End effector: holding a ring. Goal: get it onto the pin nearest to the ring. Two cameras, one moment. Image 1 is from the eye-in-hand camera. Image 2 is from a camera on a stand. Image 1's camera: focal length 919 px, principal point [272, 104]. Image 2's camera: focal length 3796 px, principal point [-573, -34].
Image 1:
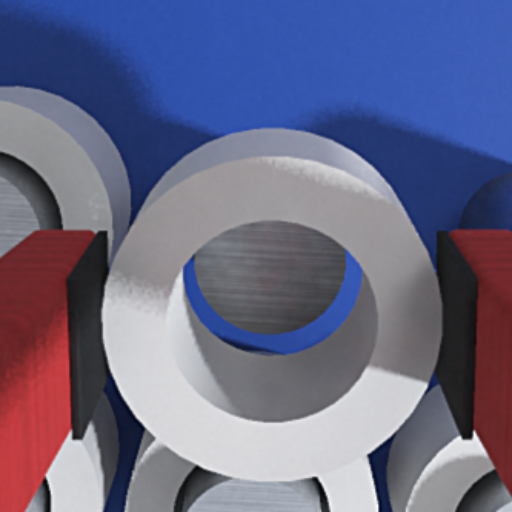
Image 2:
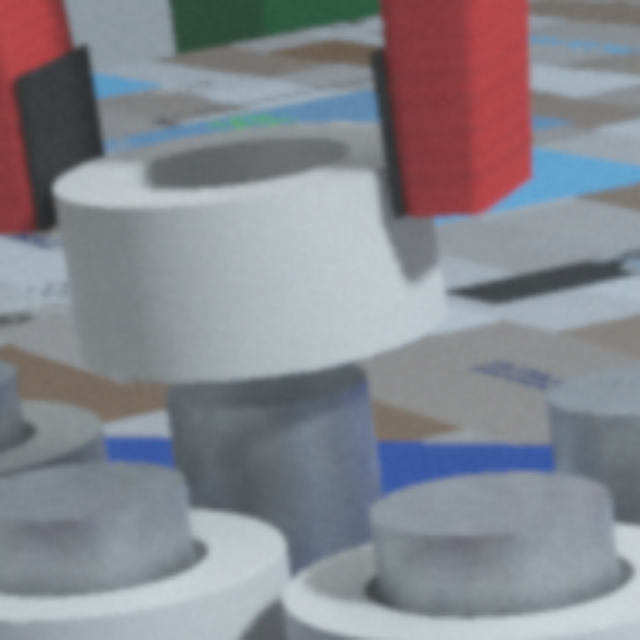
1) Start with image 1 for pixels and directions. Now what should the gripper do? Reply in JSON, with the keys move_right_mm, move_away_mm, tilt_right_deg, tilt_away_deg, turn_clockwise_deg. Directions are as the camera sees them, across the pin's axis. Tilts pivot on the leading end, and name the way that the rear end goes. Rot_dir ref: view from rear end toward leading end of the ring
{"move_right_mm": -0.2, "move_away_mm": 0.3, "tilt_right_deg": 0, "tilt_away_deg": -2, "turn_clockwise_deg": 0}
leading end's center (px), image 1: [272, 270]
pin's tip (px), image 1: [270, 261]
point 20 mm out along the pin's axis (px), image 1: [271, 308]
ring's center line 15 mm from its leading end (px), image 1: [272, 311]
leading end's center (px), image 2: [262, 334]
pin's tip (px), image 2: [265, 383]
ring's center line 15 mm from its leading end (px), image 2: [241, 197]
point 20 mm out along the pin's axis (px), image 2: [241, 200]
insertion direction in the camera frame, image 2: [0.15, 0.99, 0.09]
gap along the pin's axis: 5.4 mm
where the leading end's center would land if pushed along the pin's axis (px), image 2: [268, 383]
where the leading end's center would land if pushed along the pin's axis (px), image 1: [272, 259]
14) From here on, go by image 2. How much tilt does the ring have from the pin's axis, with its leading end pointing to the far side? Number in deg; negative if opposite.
1
